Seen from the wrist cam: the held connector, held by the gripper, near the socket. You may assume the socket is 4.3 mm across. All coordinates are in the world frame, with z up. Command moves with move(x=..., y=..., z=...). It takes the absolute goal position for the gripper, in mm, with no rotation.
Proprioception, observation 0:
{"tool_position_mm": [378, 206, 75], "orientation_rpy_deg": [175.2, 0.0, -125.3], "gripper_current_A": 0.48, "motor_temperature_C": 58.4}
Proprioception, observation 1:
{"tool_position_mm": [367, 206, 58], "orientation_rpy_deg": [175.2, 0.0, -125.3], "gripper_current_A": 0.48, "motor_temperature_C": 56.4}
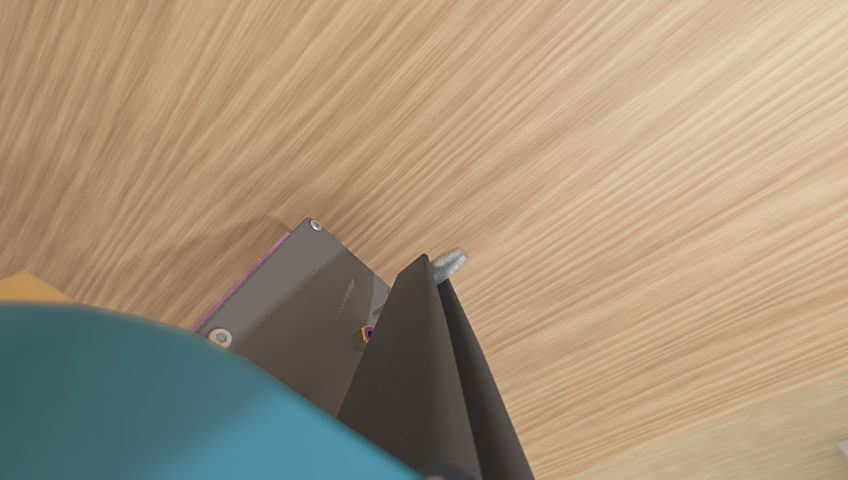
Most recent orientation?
[175.2, 0.0, -125.3]

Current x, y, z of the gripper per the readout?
[367, 206, 58]

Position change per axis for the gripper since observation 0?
[-11, 0, -17]
